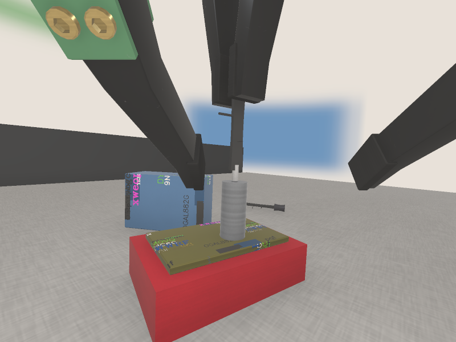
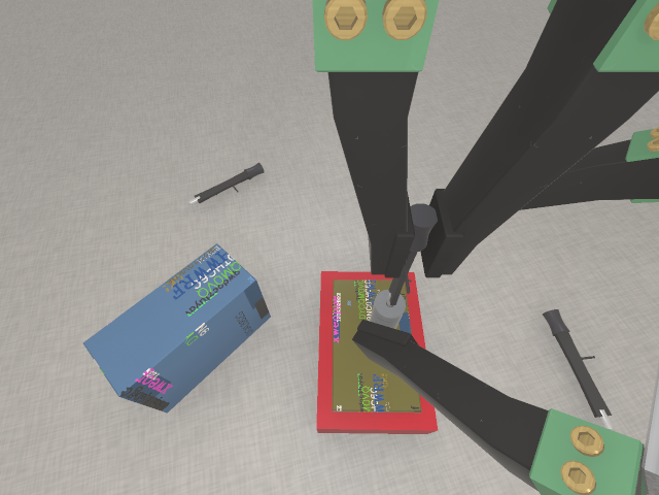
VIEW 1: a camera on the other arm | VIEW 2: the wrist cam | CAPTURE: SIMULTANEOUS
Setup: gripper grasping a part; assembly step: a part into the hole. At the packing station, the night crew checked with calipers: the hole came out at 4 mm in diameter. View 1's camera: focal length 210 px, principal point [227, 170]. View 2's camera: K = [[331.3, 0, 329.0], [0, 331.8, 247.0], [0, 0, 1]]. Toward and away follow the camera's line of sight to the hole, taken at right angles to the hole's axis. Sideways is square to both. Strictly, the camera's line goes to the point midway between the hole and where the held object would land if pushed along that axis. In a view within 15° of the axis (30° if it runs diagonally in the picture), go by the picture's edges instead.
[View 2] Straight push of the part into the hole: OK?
Yes. It's lined up and straight, so slide it straight in.
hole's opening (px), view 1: [234, 181]
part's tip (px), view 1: [235, 180]
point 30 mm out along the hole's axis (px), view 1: [237, 128]
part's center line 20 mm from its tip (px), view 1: [236, 145]
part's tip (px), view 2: [390, 302]
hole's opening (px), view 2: [390, 303]
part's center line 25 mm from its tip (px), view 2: [399, 277]
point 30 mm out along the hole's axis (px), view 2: [401, 272]
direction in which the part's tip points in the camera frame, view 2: [0.00, 0.55, 0.83]
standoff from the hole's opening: 0.6 mm
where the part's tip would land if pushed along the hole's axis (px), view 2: [390, 303]
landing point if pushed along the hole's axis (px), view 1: [234, 181]
